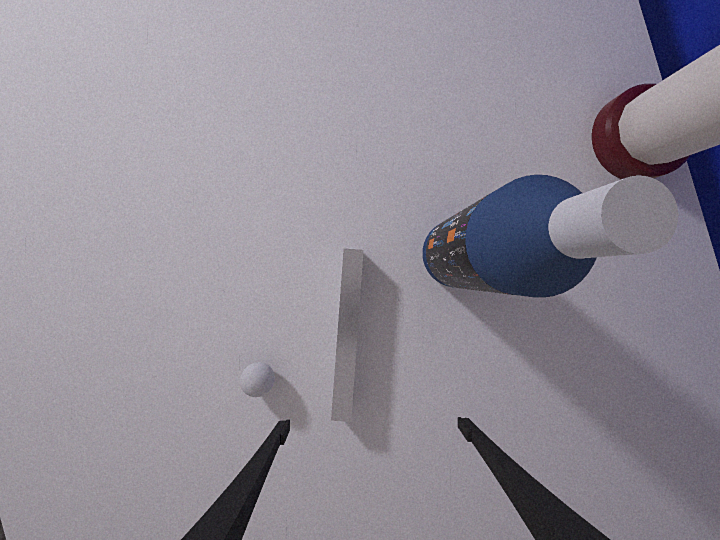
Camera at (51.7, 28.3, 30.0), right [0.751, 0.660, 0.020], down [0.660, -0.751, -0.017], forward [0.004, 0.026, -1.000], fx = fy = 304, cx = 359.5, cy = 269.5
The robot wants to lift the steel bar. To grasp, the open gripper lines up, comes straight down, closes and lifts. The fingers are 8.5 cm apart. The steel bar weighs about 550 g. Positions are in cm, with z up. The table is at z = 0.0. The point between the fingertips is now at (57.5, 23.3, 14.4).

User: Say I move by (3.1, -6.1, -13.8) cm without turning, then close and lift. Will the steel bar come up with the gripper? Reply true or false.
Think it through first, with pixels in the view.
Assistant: Open fingertips: (302, 423) and (391, 422)
Their height above the table: 0.7 cm
Way in: clear.
Between the pads: nothing. They close 0.7 cm to the side of it.
Answer: false

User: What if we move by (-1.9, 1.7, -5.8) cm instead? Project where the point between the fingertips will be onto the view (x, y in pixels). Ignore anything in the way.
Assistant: (364, 347)

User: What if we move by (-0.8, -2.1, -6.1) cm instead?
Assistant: (340, 395)
